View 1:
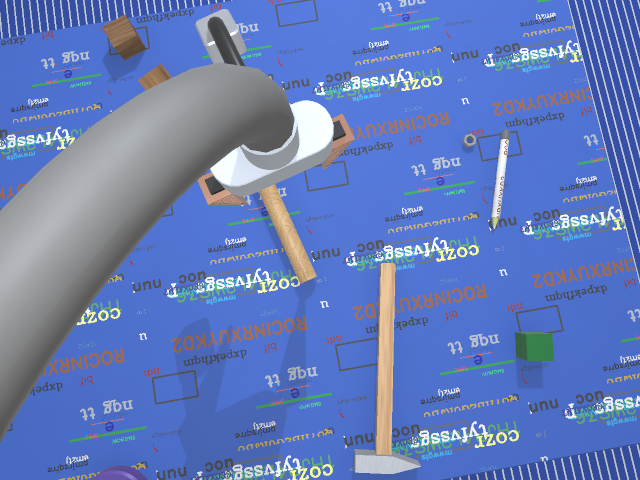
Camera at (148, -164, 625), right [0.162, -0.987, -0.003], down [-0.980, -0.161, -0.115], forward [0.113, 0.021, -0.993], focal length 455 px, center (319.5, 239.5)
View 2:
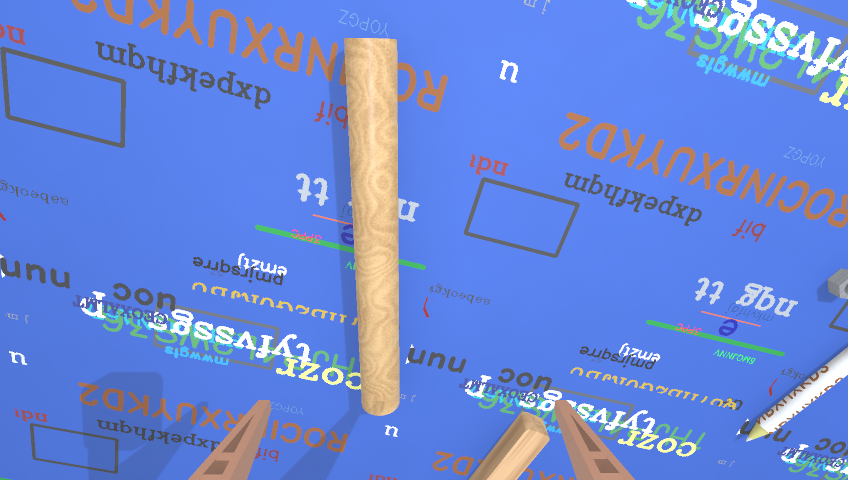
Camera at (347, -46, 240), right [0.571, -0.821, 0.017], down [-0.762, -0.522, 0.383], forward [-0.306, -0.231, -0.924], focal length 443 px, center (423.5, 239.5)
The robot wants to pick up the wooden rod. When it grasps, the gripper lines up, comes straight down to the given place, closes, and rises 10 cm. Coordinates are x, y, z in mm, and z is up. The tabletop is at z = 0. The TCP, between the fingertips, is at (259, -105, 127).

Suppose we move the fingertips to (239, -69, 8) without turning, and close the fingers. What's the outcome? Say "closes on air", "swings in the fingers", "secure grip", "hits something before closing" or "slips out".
secure grip

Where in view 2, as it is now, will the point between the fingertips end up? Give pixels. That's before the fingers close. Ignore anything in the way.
(341, 248)

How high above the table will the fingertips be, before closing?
8 mm

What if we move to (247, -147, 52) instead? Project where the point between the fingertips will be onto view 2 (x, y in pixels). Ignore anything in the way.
(467, 351)
